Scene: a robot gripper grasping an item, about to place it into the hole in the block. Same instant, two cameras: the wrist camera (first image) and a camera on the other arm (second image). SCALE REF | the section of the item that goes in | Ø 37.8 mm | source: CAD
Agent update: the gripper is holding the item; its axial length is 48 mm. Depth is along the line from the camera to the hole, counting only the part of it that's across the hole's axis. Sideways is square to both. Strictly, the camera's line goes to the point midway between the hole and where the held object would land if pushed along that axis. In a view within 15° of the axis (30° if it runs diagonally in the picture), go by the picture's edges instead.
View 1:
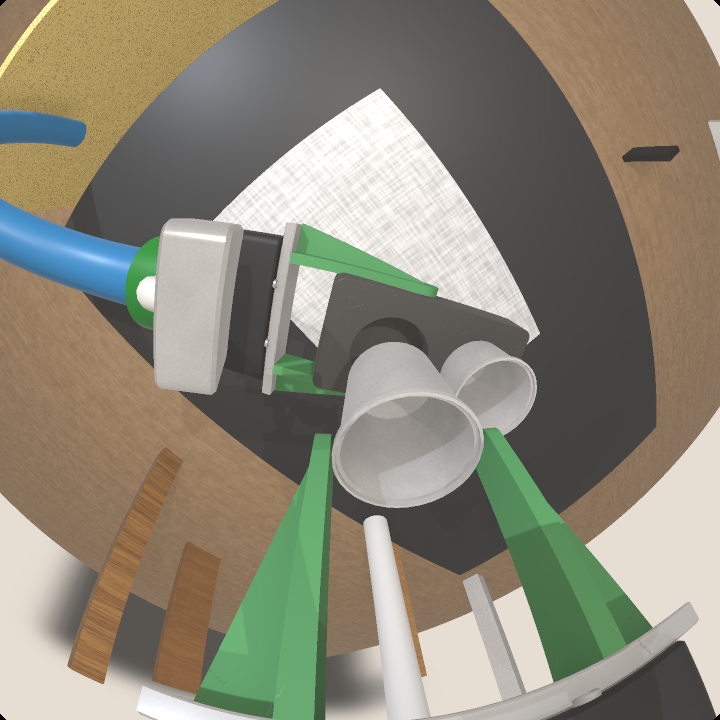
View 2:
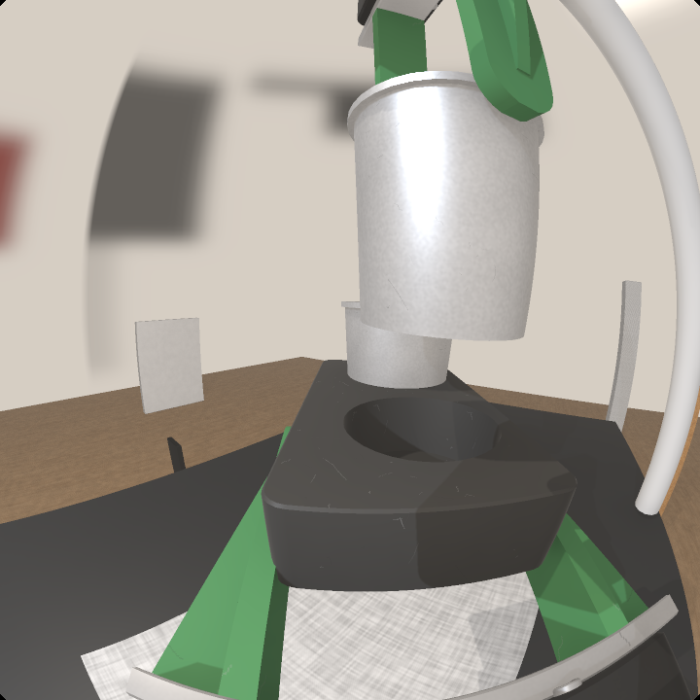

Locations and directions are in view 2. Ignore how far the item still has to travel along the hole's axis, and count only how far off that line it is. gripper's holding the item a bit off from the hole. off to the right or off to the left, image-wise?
to the right
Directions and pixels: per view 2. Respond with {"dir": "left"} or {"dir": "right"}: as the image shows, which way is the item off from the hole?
{"dir": "right"}
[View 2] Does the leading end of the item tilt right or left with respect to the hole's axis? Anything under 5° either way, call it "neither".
neither
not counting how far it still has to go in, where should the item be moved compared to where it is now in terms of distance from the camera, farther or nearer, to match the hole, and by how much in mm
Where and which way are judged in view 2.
farther, 2.0 mm
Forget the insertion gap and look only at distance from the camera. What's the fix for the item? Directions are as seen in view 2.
Move it away from the camera.
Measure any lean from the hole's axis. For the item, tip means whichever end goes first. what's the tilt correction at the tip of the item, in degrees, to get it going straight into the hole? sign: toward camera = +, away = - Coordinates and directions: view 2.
+3.0°
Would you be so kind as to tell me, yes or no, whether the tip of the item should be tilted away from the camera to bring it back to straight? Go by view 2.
No
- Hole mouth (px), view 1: [389, 356]
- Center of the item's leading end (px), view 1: [391, 383]
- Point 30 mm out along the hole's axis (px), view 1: [401, 385]
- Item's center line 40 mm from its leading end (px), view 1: [406, 442]
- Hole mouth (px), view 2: [422, 422]
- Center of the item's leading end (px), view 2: [442, 324]
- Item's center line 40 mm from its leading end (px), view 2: [447, 156]
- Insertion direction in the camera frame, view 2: [-0.02, 0.99, 0.17]
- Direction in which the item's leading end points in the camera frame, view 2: [-0.03, 0.97, 0.23]
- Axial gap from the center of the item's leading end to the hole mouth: 25.1 mm
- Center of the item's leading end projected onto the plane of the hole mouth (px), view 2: [433, 426]
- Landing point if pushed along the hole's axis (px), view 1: [383, 358]
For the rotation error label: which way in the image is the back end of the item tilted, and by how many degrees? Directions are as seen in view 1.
Left, 3.0°
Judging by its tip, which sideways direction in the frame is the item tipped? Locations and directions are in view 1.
Right
